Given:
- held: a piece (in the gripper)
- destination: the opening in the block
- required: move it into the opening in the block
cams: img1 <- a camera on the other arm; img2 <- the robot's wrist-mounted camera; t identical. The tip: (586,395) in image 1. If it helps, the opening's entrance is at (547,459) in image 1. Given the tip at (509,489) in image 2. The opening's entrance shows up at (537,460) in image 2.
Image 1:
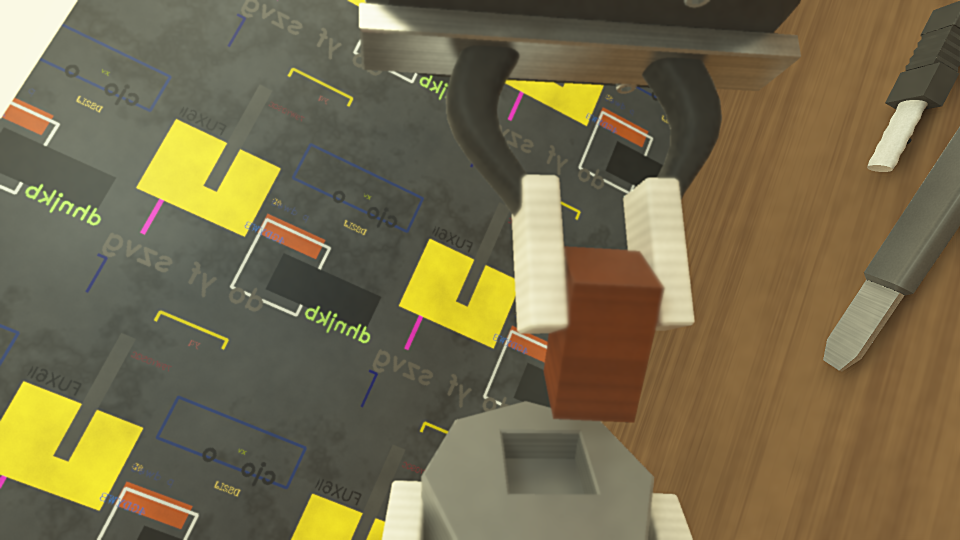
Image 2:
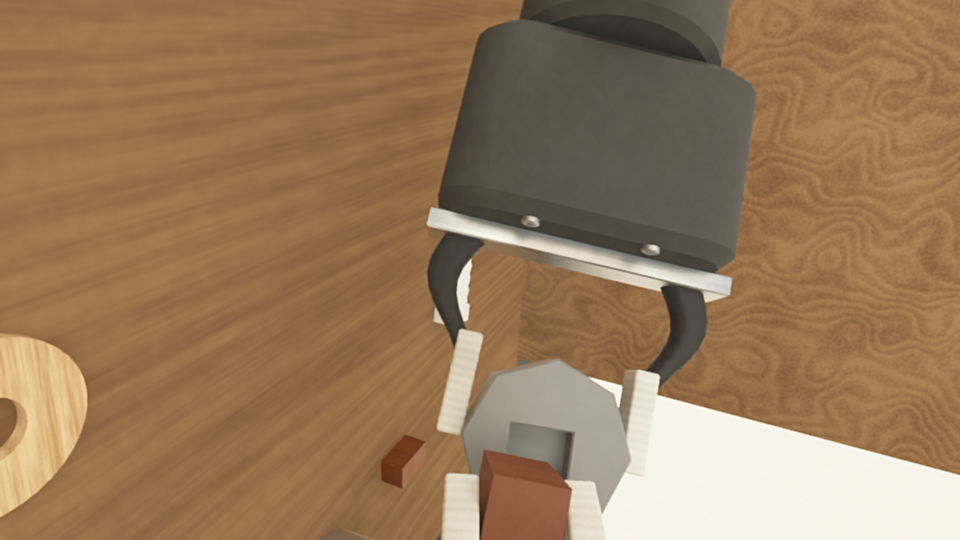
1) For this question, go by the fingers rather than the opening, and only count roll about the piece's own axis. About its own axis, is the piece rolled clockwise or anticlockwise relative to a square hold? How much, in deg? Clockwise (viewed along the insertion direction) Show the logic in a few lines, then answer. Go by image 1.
Across its tip, its midline runs from (548,394) to (624,397)
Square in the fingers, that would run from (549,397) to (622,394)
So it's rolled about 8° clockwise
Answer: 8° clockwise
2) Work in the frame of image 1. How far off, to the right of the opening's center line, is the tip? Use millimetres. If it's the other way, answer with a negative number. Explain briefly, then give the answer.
Tip at (586,395), opening at (547,459)
Gap along the axis ≈ 11.5 mm
Pushed straight in, it lands at (578,440)
Its miss has a component of 28.5 px to the right
Scale that way ≈ 4.93 px/mm
Offset = 28.5 / 4.93 = 5.8 mm
Answer: +5.8
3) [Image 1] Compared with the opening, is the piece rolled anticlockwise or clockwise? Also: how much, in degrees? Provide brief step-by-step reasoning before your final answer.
Across its tip, its midline runs from (548,394) to (624,397)
Matched to the opening, that would run from (548,394) to (623,396)
So it's rolled about 2° clockwise
Answer: 2° clockwise
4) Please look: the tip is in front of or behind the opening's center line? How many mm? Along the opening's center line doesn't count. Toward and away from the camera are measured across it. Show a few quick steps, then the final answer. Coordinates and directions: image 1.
Image 1: tip at (586,395), opening at (547,459)
Image 2: tip at (509,489), opening at (537,460)
Let g be the gap along the axis, d the offset away from image 1's camera, and s the offset to the right in image 1
s ≈ 5.8 mm
In image 1 it looks 13.6 mm out along the axis: 0.73 g + 0.68 d - 0.02 s = 13.6
In image 2 it looks -9.3 mm across the axis (right is positive): -0.93 d - 0.36 s = -9.3
Solving: g = 11.6 mm, d = 7.8 mm
Answer: 7.8 mm behind
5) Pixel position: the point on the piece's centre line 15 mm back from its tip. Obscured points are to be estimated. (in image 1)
(597,332)
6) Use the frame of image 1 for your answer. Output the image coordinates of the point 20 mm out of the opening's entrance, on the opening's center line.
(558,378)
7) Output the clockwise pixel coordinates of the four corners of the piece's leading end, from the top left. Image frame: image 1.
(543,371), (615,374), (634,423), (553,419)
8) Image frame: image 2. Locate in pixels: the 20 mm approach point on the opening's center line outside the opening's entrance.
(551,476)
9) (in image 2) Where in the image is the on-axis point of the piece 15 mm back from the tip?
(516,505)
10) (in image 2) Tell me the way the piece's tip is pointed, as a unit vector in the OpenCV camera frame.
[-0.05, 0.16, 0.99]
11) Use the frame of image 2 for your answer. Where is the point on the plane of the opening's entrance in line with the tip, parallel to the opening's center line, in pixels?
(504,479)
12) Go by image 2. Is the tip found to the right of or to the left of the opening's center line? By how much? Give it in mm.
8.6 mm left
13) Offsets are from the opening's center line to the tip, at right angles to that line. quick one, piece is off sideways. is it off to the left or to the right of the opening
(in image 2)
to the left
